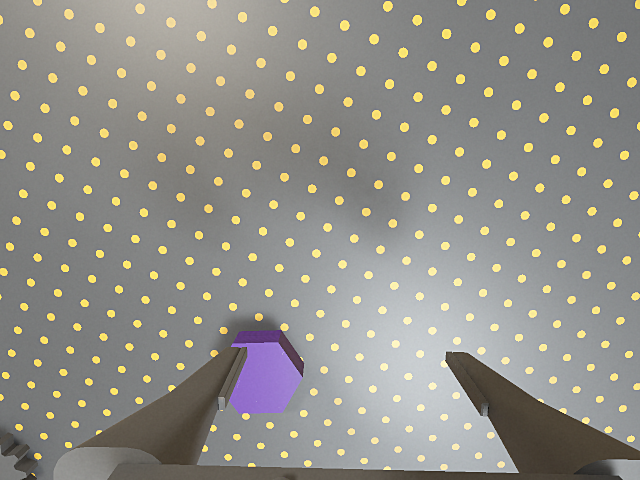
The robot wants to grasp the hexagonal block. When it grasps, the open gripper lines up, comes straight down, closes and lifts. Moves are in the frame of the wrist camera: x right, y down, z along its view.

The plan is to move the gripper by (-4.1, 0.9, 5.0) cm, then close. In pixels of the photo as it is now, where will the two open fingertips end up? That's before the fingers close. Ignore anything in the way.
(191, 337) and (334, 340)

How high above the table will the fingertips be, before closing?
1.2 cm

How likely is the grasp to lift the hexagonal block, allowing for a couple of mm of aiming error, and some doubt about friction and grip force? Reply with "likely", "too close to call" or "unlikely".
unlikely

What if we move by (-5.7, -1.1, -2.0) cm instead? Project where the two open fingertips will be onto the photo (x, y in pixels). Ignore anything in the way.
(61, 339) and (293, 344)

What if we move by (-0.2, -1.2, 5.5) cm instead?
(264, 297) and (404, 299)

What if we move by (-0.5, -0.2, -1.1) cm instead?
(228, 355) and (443, 360)

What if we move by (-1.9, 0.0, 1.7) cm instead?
(211, 339) and (386, 342)
